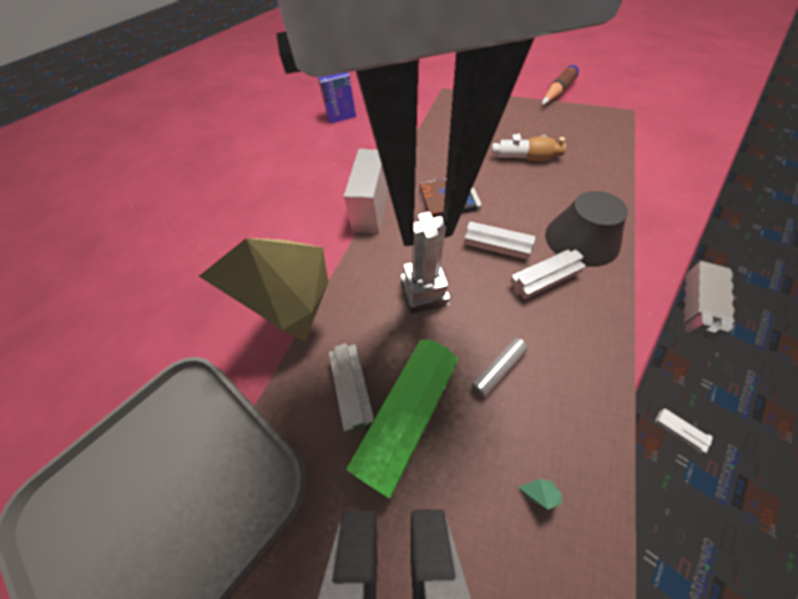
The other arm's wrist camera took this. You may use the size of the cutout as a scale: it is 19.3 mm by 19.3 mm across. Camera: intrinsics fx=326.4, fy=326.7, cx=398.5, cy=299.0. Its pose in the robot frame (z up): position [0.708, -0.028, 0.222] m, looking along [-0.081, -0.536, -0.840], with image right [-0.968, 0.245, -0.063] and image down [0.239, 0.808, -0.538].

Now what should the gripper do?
It's lined up and straight, so push it straight in.

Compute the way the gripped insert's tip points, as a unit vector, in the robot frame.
[0.00, -0.09, -1.00]

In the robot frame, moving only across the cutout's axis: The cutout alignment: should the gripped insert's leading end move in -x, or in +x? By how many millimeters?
0.0 mm

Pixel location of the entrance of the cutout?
(425,274)

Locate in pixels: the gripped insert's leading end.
(425,274)

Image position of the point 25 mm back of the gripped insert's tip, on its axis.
(426,253)

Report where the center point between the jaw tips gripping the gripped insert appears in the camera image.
(427,239)

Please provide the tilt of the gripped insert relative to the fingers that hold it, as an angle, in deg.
0°

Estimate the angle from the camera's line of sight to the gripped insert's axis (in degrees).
32°

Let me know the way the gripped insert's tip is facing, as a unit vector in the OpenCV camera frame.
[0.04, 0.46, 0.88]

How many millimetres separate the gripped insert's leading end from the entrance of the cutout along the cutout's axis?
0.1 mm

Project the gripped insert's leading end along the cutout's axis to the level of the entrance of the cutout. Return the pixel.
(425,274)

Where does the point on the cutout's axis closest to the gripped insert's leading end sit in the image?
(425,274)
